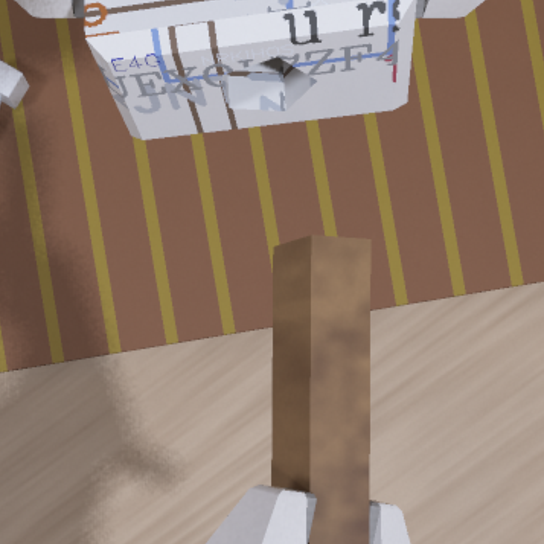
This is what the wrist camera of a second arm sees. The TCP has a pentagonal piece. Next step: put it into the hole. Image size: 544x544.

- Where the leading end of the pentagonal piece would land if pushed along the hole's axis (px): x=312, y=71
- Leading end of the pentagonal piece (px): x=325, y=246
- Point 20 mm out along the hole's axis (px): x=274, y=227
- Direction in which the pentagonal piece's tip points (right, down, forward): [0.01, -1.00, 0.03]
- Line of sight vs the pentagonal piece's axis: 77.3 deg

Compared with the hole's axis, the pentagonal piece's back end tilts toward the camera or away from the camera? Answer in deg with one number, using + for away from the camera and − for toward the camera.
+10.0

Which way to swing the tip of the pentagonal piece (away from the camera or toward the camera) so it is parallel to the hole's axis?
Away

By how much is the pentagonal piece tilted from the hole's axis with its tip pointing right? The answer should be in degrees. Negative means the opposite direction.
+4.0

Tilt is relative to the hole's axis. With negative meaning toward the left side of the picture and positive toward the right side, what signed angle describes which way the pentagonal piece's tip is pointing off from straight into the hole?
+4.0°

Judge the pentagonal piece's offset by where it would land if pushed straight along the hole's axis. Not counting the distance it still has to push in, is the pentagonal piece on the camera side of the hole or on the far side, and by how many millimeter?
On the camera side, 2.5 mm.

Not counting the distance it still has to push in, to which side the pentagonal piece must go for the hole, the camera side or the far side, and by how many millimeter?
To the far side, 2.5 mm.
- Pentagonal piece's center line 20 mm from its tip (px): x=324, y=407
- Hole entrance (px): x=266, y=87
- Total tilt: 10.8 deg
